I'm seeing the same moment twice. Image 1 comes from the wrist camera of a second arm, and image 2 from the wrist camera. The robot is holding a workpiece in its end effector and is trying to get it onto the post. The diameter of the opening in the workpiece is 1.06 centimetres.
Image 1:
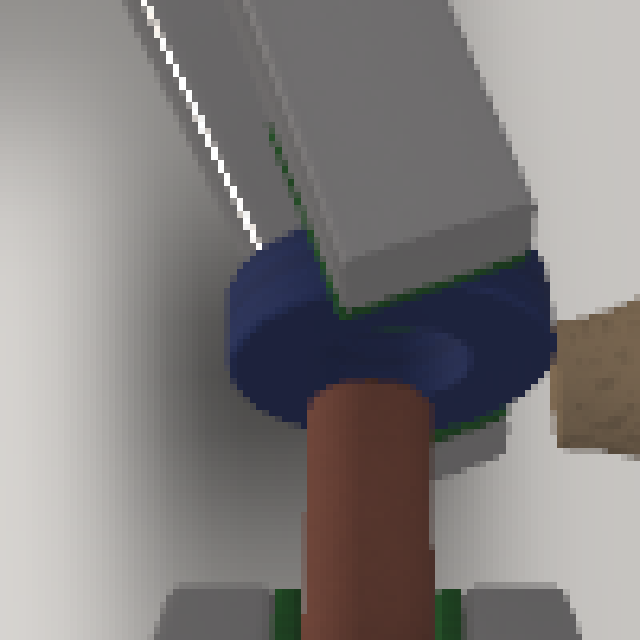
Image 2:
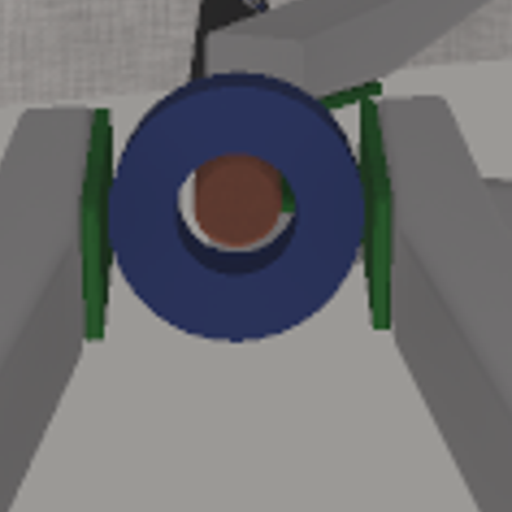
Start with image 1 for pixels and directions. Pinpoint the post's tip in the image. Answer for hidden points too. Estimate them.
(371, 402)
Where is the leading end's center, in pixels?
(393, 364)
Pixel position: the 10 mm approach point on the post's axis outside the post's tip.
(372, 270)
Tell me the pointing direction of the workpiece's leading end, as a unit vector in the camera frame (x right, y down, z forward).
[0.08, 0.80, -0.60]
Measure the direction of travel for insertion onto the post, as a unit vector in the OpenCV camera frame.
[0.01, 0.82, -0.58]
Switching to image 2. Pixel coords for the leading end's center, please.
(237, 194)
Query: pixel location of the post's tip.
(237, 202)
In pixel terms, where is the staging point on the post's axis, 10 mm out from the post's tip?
(237, 233)
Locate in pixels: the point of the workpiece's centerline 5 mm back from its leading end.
(236, 212)
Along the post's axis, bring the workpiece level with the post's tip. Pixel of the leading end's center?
(237, 186)
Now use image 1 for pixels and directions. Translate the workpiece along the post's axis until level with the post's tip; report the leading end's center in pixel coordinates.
(393, 402)
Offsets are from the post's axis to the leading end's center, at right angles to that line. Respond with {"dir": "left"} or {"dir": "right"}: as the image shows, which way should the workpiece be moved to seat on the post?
{"dir": "left"}
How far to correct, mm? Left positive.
1.5 mm
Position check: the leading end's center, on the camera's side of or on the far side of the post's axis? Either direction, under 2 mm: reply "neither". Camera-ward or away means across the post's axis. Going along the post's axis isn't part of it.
neither
